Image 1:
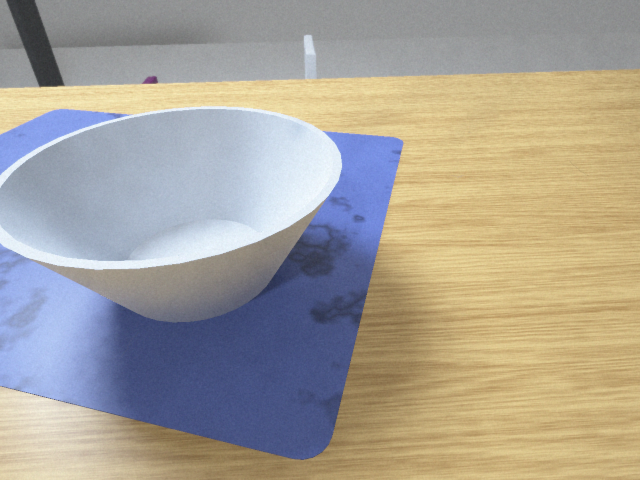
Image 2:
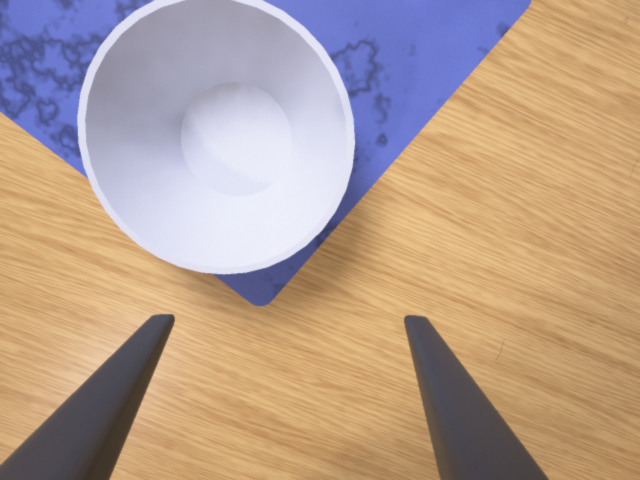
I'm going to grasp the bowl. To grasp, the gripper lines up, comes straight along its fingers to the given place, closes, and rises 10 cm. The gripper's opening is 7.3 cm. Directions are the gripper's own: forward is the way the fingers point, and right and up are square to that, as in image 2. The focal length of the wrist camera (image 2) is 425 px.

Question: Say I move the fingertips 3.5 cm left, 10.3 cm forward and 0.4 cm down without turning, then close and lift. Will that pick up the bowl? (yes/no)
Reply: no
